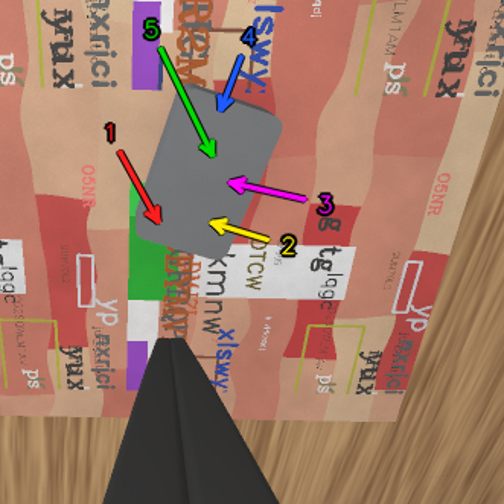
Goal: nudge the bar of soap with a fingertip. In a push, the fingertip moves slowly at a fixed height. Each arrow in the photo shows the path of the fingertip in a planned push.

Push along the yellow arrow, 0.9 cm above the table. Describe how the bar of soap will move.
It slides, and turns clockwise by about 15° (seen from above).
